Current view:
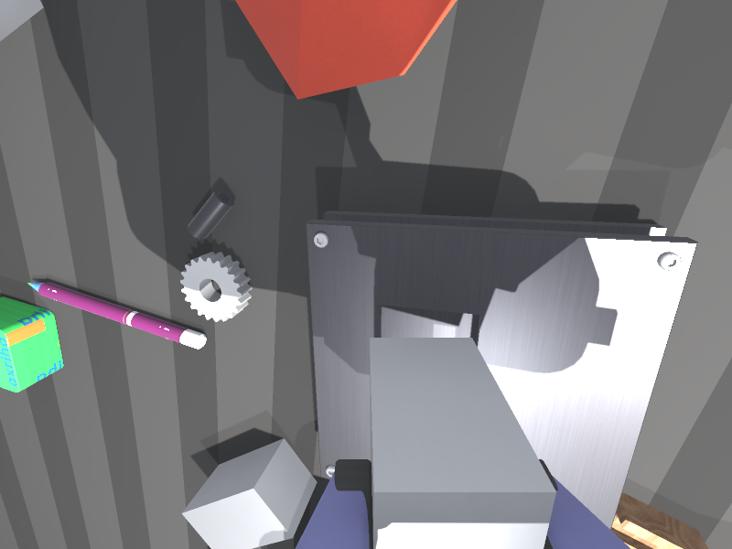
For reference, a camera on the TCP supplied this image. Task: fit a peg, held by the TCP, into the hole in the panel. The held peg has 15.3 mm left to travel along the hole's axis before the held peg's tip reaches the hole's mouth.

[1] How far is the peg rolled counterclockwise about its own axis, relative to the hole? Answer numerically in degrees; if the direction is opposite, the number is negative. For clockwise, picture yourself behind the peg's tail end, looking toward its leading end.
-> 0

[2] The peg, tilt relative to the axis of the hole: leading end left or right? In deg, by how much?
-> 14 degrees left

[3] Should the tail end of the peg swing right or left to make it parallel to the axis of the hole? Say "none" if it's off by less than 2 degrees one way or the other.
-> left

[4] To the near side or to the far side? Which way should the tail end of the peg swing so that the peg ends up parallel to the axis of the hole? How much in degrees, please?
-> 2 degrees to the far side
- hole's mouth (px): (424, 354)
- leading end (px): (418, 380)
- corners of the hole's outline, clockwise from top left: (376, 304), (481, 315), (471, 403), (376, 388)
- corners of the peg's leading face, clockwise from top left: (369, 337), (472, 337), (463, 420), (369, 420)
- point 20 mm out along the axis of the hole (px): (417, 390)
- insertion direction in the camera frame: [0.25, -0.33, 0.91]
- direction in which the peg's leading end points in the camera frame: [0.00, -0.33, 0.94]
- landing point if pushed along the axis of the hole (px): (423, 354)
